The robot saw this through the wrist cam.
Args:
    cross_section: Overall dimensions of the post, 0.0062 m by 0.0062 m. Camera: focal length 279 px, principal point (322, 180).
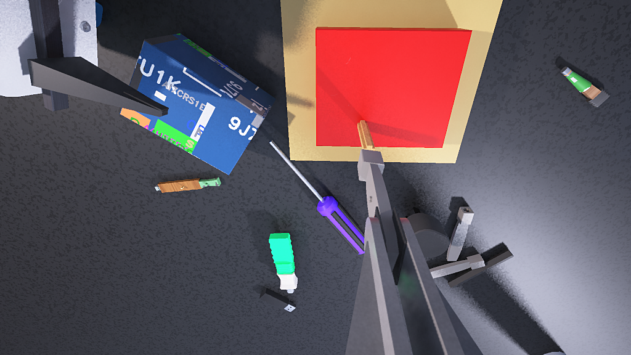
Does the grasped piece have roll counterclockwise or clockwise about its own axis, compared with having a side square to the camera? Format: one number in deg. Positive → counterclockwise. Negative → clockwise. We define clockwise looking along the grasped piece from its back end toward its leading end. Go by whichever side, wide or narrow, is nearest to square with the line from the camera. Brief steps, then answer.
Across its leading end, its midline runs from (358, 157) to (378, 160)
Square to the camera, that would run from (358, 161) to (379, 157)
So it's rolled about 22° clockwise
Answer: -22
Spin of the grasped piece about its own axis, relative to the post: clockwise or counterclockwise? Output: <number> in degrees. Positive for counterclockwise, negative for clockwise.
-7
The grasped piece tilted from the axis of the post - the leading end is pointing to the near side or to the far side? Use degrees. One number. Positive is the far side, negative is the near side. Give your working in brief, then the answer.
Leading end at (368, 159)
50 mm back along its center line: (381, 222)
If it were straight, that would be at (385, 223)
The difference has a component of 1.7 px to the near side
At about 2.14 px/mm, that's 1.7 / 2.14 = 0.8 mm
Its back end leans asin(0.8 / 50) = 1° that way, so its leading end points to the far side
Answer: 1
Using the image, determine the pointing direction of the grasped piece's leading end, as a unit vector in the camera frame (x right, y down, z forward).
[0.05, -0.52, 0.85]
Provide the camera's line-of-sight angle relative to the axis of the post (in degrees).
27°
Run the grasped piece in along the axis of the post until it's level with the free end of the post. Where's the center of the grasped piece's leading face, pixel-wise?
(366, 151)
